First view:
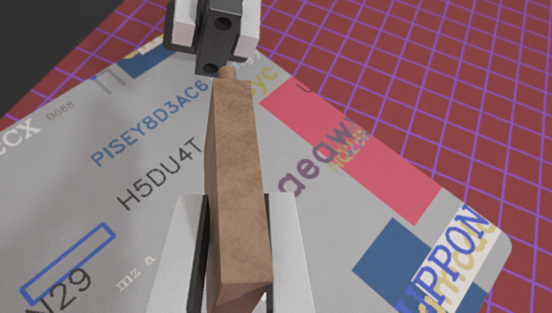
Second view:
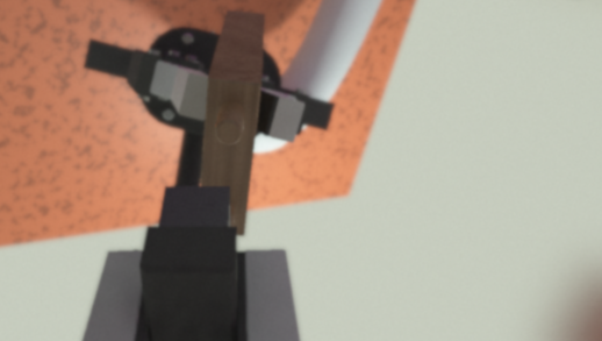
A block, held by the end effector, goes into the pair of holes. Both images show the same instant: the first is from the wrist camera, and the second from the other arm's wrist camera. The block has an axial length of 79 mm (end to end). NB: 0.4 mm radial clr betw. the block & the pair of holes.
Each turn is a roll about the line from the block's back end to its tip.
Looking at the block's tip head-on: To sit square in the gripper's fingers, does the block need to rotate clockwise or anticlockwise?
clockwise

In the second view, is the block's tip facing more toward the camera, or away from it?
toward
